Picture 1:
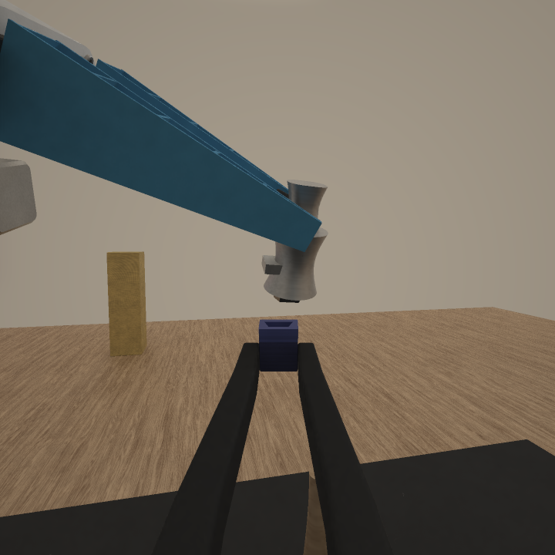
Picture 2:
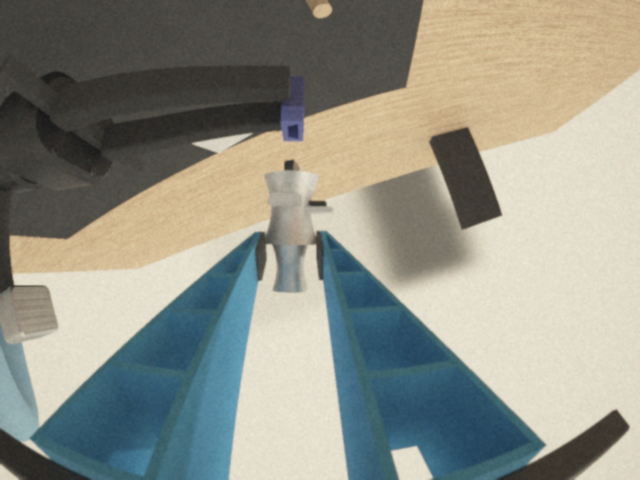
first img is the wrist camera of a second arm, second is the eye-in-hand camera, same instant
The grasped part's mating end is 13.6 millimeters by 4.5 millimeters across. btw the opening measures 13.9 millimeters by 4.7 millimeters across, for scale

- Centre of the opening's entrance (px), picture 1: (278,324)
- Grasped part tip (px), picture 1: (288,300)
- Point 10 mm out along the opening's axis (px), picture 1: (278,305)
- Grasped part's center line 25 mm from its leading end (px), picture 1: (296,249)
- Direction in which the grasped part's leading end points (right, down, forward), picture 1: [-0.14, 0.92, 0.37]
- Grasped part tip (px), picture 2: (291,163)
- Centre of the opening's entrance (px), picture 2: (292,131)
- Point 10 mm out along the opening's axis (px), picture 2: (292,152)
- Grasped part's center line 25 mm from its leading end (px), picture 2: (290,221)
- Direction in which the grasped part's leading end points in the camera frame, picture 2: [0.01, -1.00, -0.02]
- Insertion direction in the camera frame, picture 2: [0.00, -0.99, 0.12]
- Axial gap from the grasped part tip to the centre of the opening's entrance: 12.8 mm
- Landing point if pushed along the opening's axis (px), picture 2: (292,136)
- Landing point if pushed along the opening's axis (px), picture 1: (288,324)

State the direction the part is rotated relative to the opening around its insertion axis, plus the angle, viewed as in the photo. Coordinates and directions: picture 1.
counterclockwise, 10°

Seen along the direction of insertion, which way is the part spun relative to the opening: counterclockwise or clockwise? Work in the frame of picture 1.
It's spun counterclockwise.

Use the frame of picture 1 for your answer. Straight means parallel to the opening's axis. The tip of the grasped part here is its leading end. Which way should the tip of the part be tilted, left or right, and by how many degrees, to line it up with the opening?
Right, 8 degrees

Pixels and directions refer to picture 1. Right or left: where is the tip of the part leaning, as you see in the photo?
left

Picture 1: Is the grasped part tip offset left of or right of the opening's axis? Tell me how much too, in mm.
4.6 mm right

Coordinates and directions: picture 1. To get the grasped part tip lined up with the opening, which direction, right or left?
Left

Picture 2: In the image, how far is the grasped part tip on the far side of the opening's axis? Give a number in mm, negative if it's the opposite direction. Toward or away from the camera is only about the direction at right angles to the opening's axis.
4.6

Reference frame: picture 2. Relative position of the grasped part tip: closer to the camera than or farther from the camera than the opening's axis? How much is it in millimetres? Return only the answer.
4.6 mm farther
